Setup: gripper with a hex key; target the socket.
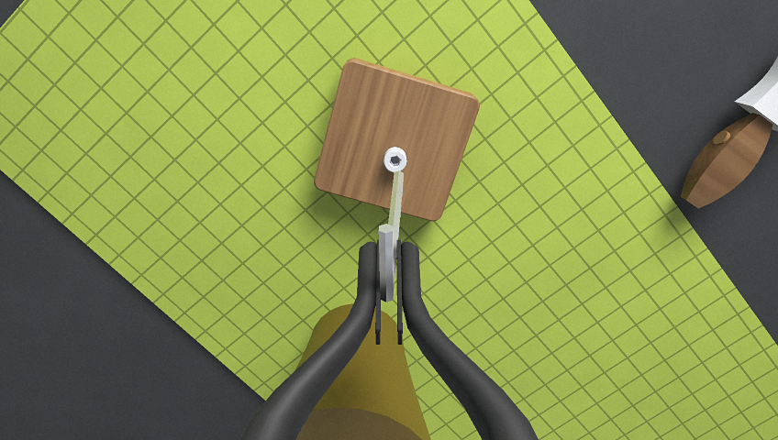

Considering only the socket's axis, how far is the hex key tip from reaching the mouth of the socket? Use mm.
Can't tell exactly from nearly end-on: roughly 9 to 32 mm. A look from the side would help.

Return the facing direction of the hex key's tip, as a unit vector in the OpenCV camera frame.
[0.07, -0.58, 0.81]

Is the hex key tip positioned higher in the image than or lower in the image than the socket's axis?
higher

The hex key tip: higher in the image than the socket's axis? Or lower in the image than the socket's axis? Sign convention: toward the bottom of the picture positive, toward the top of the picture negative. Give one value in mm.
-3.1

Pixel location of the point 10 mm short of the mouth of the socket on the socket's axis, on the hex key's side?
(395, 168)

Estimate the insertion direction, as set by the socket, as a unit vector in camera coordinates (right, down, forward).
[0.00, -0.35, 0.94]

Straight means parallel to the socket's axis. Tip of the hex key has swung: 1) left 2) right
2

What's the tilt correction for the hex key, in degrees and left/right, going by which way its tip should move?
4° left

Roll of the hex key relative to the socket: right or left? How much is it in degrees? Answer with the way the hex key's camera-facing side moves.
left, 16°

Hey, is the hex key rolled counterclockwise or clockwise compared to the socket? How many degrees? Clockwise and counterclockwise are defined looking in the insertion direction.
counterclockwise, 16°

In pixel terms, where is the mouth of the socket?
(395, 161)

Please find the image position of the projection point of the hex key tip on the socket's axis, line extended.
(396, 183)

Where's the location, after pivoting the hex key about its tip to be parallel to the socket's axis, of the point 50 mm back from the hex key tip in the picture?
(402, 230)

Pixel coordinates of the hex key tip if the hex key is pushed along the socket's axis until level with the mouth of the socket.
(397, 153)

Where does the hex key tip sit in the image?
(399, 175)

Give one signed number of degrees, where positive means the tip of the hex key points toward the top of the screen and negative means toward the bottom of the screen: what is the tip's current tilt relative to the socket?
15

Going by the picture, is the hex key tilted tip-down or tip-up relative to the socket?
tip-up
